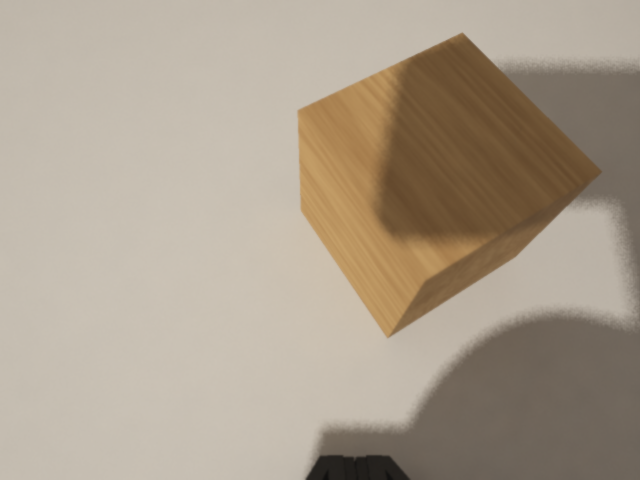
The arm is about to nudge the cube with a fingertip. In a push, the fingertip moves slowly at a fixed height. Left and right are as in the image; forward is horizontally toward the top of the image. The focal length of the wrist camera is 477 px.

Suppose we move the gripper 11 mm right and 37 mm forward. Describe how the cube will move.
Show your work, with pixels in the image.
The push goes from (354, 463) to (394, 302).
In the image, it goes mostly up.
The center of mass is at (422, 194). Projected to the push's height, it's at (409, 226).
The push's line passes through the center of mass.
Pushing up, through the center of mass, slides it with almost no turn.
Answer: It slides along with almost no turn.

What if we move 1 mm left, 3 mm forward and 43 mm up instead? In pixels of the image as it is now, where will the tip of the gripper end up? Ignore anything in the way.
(370, 444)
